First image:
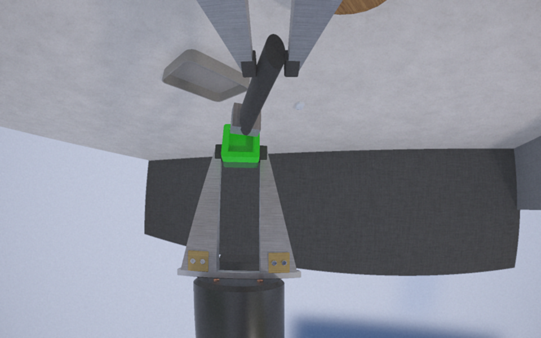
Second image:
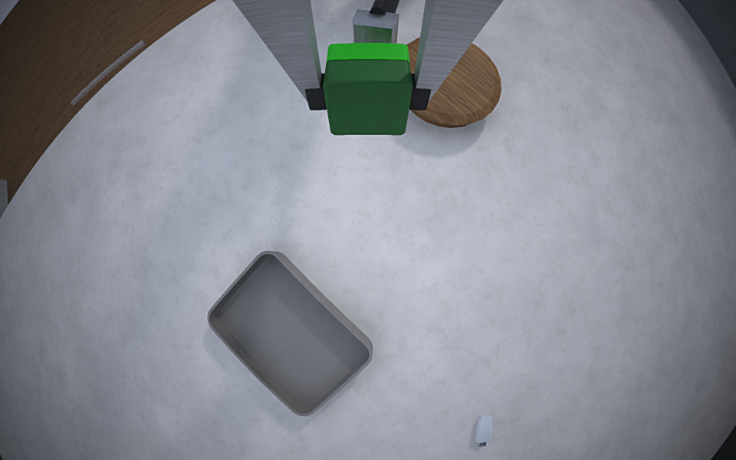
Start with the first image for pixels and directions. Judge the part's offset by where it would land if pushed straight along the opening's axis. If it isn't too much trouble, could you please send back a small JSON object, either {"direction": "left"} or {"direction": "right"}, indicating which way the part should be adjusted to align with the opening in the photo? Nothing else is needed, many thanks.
{"direction": "left"}
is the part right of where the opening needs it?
yes
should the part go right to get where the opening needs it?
no
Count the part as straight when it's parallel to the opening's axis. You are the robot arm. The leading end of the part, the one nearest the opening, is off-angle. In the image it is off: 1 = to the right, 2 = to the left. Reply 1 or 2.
2
